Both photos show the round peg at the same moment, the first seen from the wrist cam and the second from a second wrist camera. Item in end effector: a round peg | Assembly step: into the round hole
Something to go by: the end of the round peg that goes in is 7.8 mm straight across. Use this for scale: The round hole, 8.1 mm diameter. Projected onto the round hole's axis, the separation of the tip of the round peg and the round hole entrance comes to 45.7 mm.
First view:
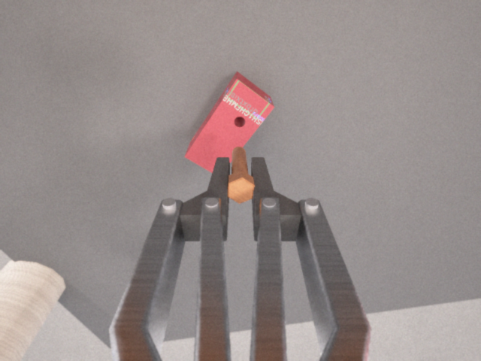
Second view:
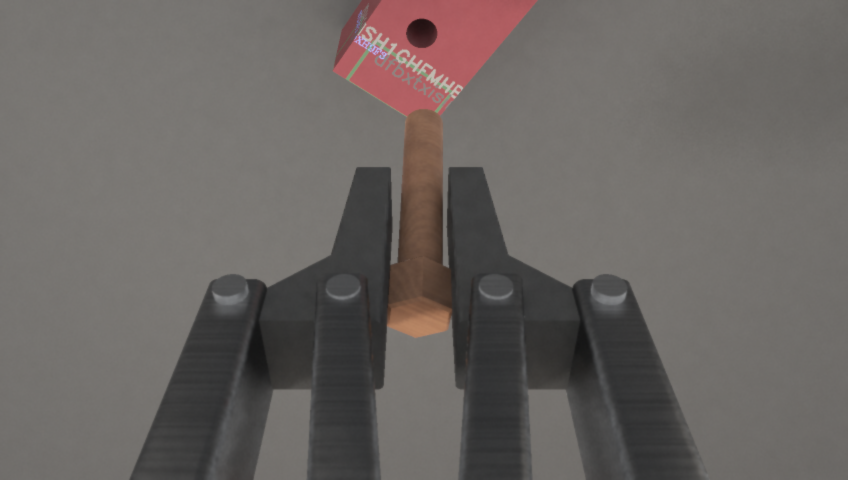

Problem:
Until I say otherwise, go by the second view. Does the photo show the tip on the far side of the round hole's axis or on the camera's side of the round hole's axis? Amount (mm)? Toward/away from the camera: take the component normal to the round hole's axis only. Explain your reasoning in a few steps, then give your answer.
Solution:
The second view: tip at (424, 121), round hole at (421, 33)
The first view: tip at (238, 152), round hole at (239, 121)
Let g be the gap along the axis, d the offset away from the second view's camera, and s the offset to the right in the second view
s ≈ 0.6 mm
In the second view it looks 17.5 mm out along the axis: 0.41 g + 0.91 d = 17.5
In the first view it looks 17.0 mm out along the axis: 0.35 g - 0.94 d - 0.01 s = 17.0
Solving: g = 45.4 mm, d = -1.2 mm
=> 1.2 mm to the camera's side

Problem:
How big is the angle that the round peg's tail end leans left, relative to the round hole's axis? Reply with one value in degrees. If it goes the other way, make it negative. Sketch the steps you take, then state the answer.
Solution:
Tip at (424, 121)
30 mm back along its center line: (421, 231)
If it were straight, that would be at (423, 212)
The difference has a component of 2.6 px left
At about 5.72 px/mm, that's 2.6 / 5.72 = 0.5 mm
Its tail end leans asin(0.5 / 30) = 1° that way, so its tip points right
=> 1

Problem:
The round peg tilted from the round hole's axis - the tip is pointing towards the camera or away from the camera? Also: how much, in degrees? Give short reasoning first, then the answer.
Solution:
Tip at (424, 121)
30 mm back along its center line: (421, 231)
If it were straight, that would be at (423, 212)
The difference has a component of 20.4 px away from the camera
At about 4.42 px/mm, that's 20.4 / 4.42 = 4.6 mm
Its tail end leans asin(4.6 / 30) = 9° that way, so its tip points towards the camera
=> 9 deg towards
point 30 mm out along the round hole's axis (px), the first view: (239, 139)
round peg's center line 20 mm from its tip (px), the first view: (239, 165)
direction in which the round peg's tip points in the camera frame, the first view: [-0.02, -0.41, 0.91]
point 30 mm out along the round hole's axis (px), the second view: (421, 89)
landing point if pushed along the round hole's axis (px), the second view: (424, 29)
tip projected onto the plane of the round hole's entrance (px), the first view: (238, 123)

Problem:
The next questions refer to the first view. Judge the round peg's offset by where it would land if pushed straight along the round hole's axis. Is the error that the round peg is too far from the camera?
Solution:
Yes

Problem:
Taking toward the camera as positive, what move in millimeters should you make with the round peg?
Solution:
1.2 mm
